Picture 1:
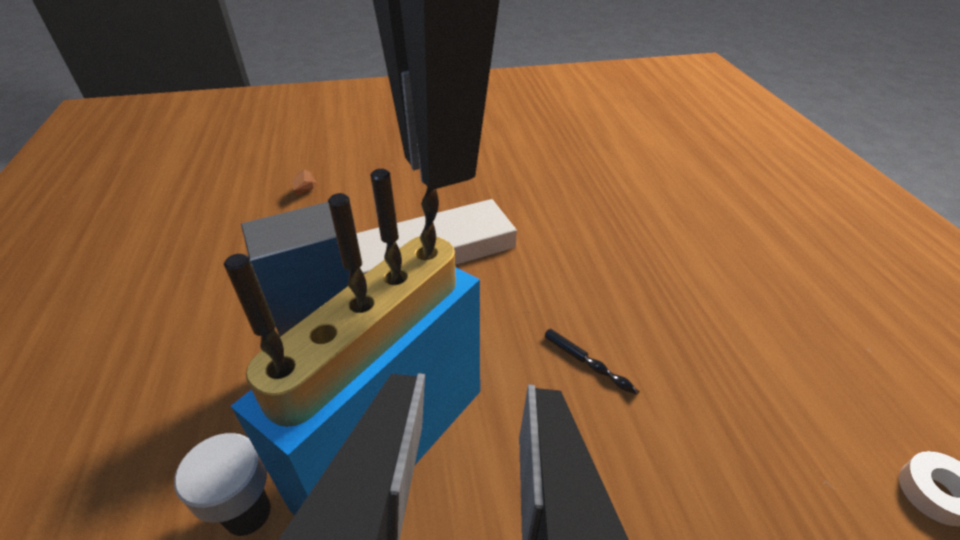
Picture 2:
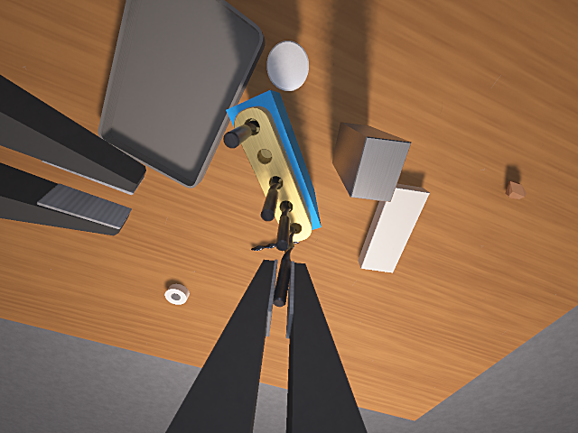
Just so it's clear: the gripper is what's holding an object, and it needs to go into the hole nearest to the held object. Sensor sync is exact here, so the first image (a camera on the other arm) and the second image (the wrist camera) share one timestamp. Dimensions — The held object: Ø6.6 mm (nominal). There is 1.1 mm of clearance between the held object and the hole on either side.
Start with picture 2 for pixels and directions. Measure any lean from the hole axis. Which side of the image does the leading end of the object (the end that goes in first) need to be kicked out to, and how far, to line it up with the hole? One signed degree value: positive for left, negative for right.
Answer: 5°
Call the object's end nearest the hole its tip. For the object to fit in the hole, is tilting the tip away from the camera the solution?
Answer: Yes
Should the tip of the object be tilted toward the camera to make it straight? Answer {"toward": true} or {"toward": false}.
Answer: {"toward": false}
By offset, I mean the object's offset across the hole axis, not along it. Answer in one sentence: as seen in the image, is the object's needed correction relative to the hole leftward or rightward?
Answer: Its needed correction is rightward.
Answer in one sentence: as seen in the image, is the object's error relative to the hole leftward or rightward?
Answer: Its error is leftward.
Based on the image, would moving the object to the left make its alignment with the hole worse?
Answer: Yes
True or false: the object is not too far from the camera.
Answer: True
